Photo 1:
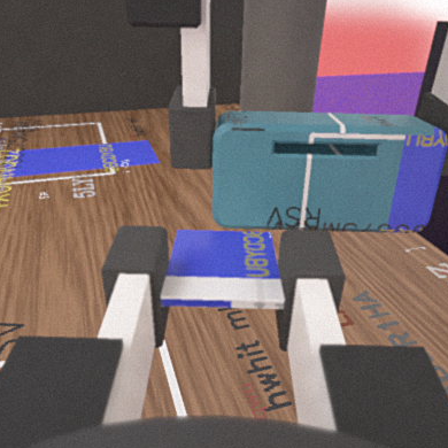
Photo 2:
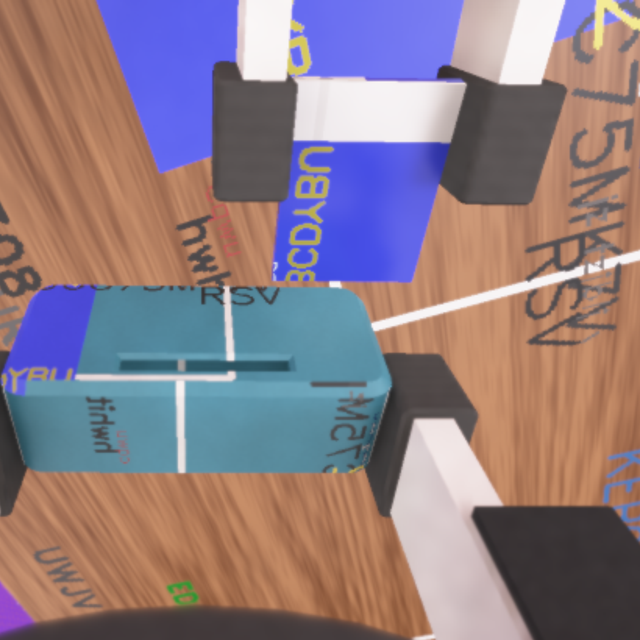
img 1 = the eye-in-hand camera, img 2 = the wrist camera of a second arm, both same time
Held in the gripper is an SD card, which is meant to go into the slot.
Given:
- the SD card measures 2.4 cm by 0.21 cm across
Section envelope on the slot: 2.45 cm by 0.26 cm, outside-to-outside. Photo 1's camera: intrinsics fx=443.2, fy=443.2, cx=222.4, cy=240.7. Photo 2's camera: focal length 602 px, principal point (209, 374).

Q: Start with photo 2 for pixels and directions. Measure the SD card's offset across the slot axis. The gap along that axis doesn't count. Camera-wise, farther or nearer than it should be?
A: Farther

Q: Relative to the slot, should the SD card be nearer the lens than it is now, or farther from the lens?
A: Nearer

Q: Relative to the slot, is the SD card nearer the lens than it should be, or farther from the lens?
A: Farther

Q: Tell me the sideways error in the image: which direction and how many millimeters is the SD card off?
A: Right, 19.6 mm
